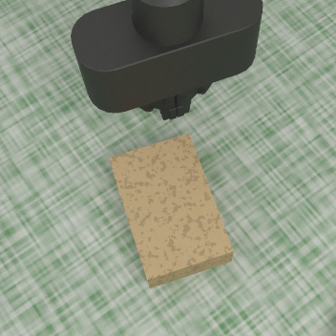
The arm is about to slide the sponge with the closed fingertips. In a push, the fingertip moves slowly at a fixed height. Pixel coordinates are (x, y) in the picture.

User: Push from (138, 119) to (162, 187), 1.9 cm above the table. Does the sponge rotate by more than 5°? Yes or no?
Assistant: No
